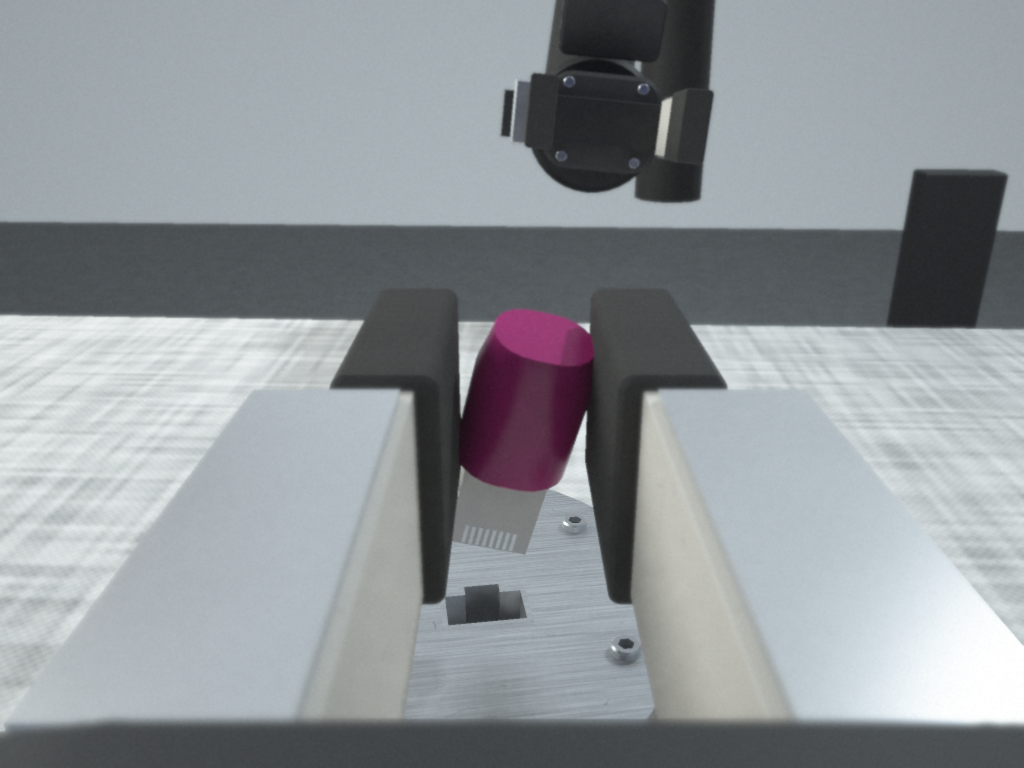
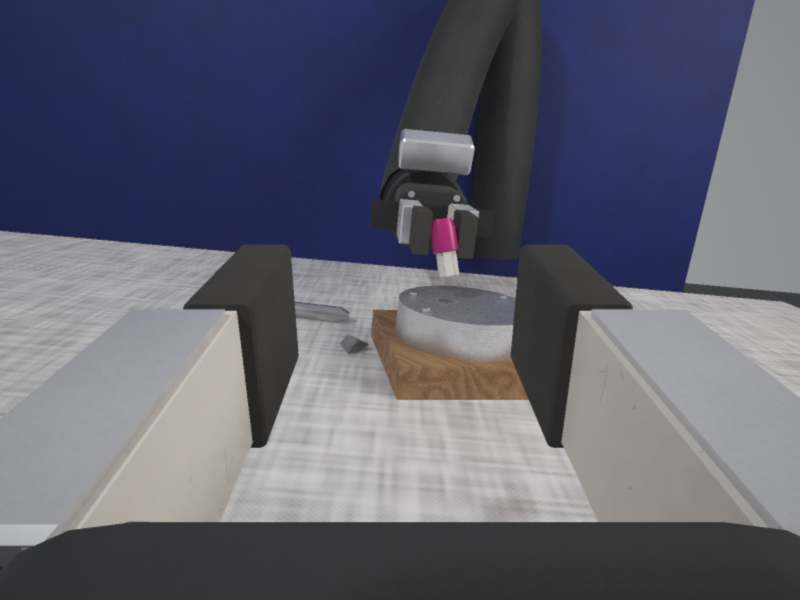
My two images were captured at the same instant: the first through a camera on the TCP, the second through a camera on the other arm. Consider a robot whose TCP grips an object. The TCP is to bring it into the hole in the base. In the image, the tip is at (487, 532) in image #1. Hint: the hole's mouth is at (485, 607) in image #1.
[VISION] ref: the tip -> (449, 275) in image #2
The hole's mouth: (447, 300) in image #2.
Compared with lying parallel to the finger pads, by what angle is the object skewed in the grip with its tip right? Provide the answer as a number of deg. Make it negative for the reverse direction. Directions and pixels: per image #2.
13
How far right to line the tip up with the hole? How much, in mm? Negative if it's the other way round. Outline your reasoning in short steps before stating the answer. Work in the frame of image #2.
Tip at (449, 275), hole at (447, 300)
Gap along the axis ≈ 15.3 mm
Pushed straight in, it lands at (446, 299)
Its miss has a component of 1.4 px left
Scale that way ≈ 1.61 px/mm
Offset = 1.4 / 1.61 = 0.9 mm
So: 0.9
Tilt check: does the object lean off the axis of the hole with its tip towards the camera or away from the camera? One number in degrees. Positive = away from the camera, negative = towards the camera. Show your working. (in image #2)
If it were straight, the object would be seen about 78° from end-on
It's seen about 88° from end-on
Its top leans 88 - 78 = 10° away from the camera, so its tip points towards the camera
So: -10
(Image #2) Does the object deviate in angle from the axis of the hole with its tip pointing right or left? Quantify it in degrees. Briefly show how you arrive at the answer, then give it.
Tip at (449, 275)
30 mm back along its center line: (442, 227)
If it were straight, that would be at (454, 227)
The difference has a component of 12.6 px left
At about 1.64 px/mm, that's 12.6 / 1.64 = 7.7 mm
Its top leans asin(7.7 / 30) = 15° that way, so its tip points right
So: 15 degrees right
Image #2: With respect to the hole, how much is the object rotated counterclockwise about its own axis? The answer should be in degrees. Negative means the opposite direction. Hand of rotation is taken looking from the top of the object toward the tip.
-8
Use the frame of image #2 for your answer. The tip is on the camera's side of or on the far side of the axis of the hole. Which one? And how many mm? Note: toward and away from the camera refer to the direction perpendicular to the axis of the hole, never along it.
2.3 mm to the far side
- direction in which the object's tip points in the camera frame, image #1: [-0.22, 0.80, 0.56]
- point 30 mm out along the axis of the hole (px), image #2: (453, 253)
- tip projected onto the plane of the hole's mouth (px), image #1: (488, 617)
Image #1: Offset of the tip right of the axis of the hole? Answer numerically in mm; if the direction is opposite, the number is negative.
0.4
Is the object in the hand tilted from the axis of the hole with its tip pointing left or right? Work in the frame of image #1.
left
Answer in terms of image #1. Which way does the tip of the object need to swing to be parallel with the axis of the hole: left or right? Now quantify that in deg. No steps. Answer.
12 degrees right
